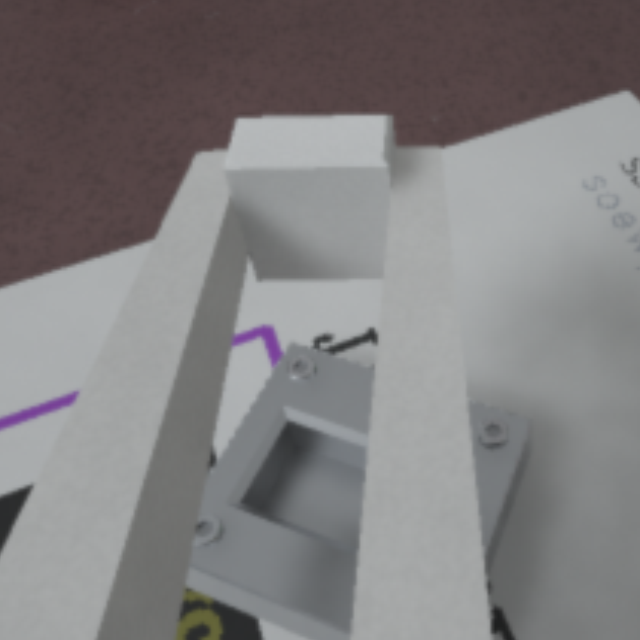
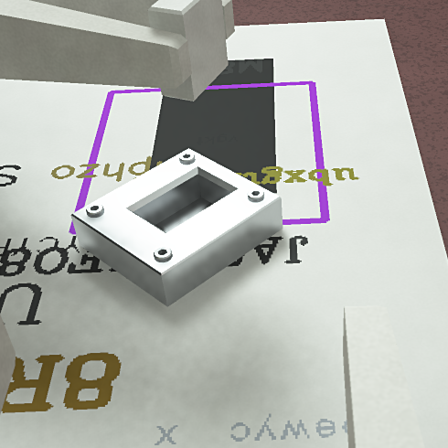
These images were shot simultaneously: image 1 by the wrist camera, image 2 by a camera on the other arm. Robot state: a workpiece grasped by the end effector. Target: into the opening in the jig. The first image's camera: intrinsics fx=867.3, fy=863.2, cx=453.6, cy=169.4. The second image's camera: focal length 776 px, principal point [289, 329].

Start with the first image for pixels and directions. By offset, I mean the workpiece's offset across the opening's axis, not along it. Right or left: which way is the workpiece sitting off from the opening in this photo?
right
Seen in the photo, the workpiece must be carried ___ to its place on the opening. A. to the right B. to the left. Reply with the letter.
B
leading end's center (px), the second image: [196, 81]
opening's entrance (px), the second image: [182, 198]
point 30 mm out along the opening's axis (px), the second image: [168, 110]
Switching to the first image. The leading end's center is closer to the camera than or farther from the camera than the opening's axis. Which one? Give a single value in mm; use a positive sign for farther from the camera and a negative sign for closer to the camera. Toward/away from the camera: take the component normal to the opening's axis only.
11
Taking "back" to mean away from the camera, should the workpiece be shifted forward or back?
forward
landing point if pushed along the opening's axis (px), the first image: [363, 412]
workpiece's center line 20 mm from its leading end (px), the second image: [186, 5]
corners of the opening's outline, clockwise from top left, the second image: [132, 207], [197, 169], [231, 188], [166, 229]
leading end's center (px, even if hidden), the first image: [333, 257]
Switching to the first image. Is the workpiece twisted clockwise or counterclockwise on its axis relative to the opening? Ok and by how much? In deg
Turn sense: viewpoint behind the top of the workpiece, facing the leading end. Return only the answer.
counterclockwise, 21 degrees
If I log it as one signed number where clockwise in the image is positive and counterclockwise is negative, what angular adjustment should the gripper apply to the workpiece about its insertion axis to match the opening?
21°
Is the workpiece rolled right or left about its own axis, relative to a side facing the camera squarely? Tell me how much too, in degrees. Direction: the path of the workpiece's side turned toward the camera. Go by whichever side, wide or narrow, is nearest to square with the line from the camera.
left, 14 degrees
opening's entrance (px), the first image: [333, 481]
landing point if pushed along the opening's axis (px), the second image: [213, 214]
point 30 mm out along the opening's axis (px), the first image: [306, 384]
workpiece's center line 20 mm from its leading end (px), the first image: [313, 155]
